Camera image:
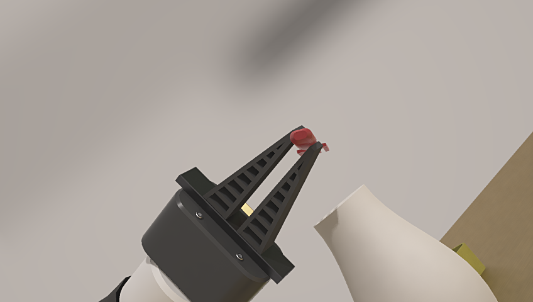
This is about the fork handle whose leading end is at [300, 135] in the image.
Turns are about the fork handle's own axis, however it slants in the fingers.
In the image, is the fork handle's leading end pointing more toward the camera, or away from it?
toward
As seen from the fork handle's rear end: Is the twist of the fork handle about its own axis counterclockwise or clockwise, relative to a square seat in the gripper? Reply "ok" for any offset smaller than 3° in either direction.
counterclockwise
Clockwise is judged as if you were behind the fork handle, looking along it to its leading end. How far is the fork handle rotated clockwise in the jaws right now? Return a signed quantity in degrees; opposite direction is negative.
-31.4
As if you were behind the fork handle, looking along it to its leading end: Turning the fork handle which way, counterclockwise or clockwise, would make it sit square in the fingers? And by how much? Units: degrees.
31.4° clockwise
